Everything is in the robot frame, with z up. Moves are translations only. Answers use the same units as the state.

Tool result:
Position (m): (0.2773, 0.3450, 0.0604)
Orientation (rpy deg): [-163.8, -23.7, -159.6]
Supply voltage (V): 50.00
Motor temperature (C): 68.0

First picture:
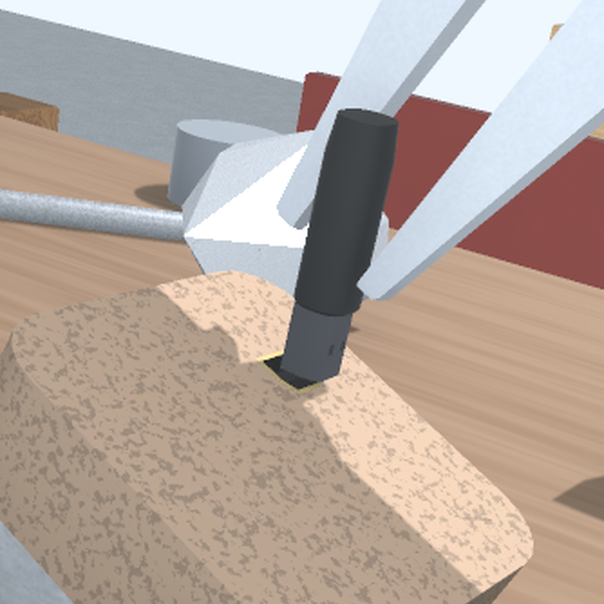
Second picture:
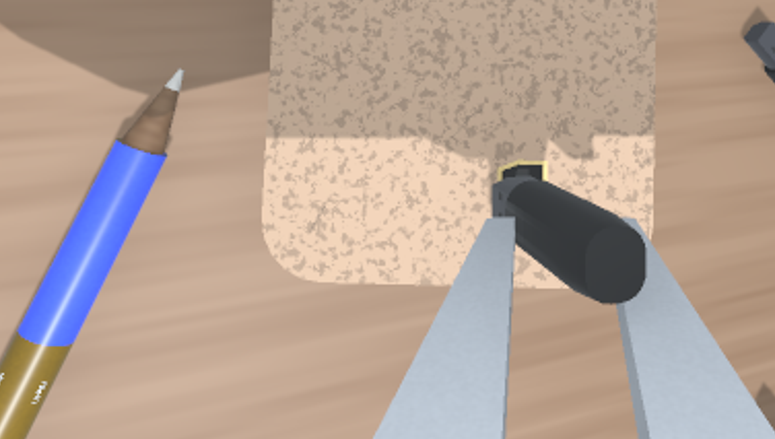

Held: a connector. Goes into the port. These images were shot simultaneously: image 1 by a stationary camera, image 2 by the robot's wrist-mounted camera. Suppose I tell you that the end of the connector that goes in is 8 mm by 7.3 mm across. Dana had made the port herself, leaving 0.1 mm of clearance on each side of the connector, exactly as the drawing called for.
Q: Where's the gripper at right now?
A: (0.2773, 0.3450, 0.0604)
